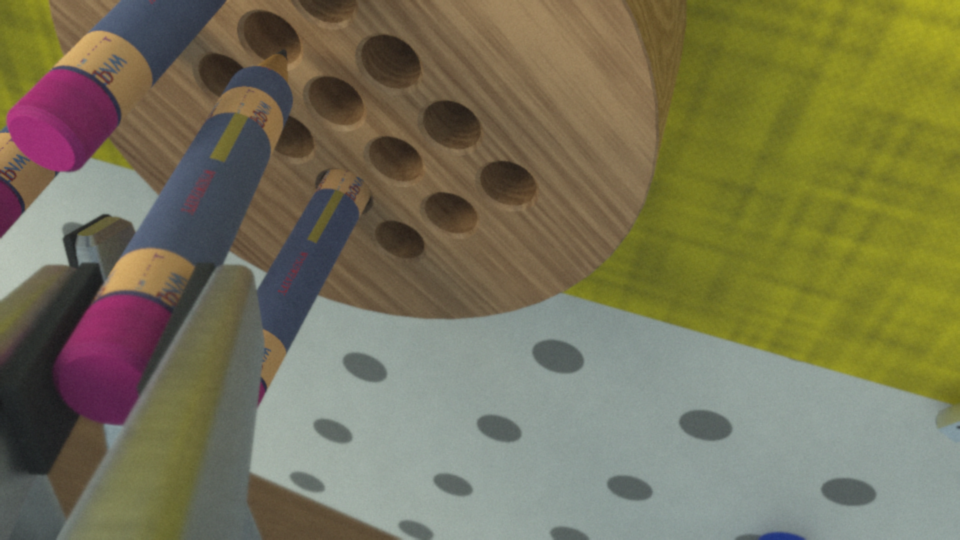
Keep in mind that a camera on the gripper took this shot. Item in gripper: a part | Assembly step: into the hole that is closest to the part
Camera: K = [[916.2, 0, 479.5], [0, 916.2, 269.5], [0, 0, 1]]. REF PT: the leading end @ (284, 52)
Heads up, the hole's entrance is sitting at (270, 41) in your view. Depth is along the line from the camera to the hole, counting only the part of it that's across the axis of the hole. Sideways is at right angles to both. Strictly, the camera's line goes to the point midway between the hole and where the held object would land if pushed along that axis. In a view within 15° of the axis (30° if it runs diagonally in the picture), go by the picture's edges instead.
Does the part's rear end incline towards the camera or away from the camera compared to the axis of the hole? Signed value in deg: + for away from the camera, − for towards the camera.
-21
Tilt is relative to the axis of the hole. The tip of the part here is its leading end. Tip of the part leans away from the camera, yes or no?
Yes
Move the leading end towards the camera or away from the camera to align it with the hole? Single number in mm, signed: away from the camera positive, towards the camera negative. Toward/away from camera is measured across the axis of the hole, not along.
3.0
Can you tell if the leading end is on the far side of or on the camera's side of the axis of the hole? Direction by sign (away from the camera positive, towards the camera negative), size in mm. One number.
-3.0
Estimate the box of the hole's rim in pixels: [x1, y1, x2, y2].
[241, 13, 299, 67]
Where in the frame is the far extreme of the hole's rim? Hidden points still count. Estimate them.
(257, 58)
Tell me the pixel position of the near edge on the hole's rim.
(283, 22)
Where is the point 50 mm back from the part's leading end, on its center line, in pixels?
(225, 163)
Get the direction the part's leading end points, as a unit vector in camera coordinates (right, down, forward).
[0.00, -0.54, 0.84]
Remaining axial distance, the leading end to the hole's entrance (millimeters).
3.1 mm
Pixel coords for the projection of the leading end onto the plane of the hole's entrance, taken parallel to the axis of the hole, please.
(290, 43)
